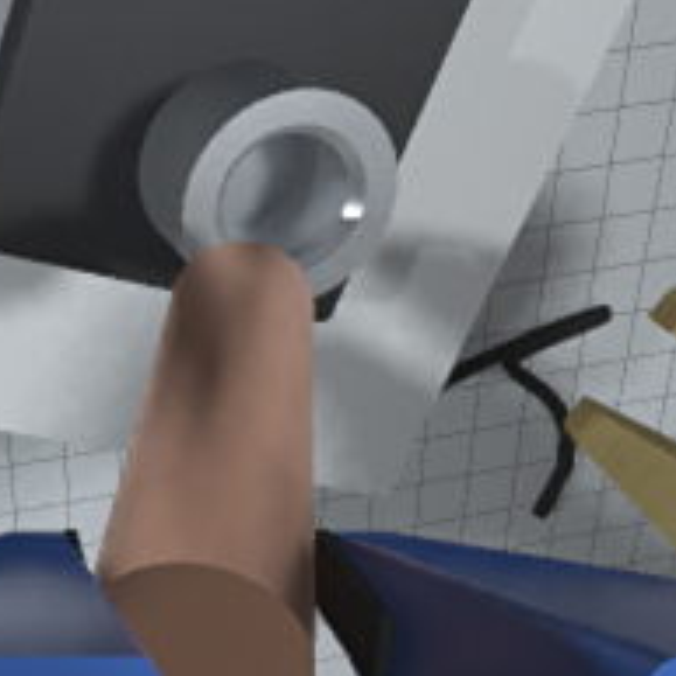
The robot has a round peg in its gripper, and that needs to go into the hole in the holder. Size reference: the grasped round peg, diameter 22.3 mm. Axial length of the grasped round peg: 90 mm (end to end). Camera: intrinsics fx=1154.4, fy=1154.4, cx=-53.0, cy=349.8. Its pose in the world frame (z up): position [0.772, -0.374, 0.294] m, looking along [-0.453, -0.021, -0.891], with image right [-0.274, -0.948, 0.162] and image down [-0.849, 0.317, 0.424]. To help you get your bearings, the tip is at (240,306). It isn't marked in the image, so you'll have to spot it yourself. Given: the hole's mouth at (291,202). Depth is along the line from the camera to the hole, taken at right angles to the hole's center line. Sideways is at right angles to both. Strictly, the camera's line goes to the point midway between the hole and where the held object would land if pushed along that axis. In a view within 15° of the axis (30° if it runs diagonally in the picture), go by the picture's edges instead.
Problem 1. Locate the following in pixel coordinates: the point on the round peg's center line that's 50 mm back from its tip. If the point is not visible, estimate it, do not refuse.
(220,457)
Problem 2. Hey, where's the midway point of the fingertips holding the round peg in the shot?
(193,562)
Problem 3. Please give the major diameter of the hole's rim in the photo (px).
141 px
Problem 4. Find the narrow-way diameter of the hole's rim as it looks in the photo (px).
116 px
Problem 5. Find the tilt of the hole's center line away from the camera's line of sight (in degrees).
31°
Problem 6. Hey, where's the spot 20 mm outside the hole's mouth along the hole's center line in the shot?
(345,241)
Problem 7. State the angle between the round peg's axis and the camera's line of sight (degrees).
22°
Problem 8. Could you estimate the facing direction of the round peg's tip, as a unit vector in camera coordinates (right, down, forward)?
[0.27, -0.41, 0.87]
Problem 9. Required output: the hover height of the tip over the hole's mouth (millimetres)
16.0 mm
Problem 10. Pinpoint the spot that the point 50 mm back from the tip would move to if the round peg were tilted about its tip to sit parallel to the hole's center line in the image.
(397,463)
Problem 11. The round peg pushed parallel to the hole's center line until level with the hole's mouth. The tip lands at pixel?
(205,270)
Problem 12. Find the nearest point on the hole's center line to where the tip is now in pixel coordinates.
(333,233)
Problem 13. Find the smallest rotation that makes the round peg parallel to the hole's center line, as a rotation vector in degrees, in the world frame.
[24, -7, 0]
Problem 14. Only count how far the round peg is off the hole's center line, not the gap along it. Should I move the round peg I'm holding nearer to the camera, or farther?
I should move it farther.
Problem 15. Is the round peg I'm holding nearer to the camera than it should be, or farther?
It's nearer than it should be.
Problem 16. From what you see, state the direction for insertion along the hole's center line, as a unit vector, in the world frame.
[0.00, 0.00, -1.00]
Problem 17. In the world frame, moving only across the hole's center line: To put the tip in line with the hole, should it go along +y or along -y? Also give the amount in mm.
-y, 17.0 mm
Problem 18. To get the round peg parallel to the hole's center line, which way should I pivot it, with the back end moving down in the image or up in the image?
up
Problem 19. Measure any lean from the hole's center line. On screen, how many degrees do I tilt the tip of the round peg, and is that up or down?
16°, down
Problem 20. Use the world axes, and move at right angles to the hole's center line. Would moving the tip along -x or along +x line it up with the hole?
+x
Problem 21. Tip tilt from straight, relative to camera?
20° away from the camera.
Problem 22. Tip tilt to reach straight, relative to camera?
20° toward the camera.
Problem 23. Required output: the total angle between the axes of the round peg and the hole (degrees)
25°
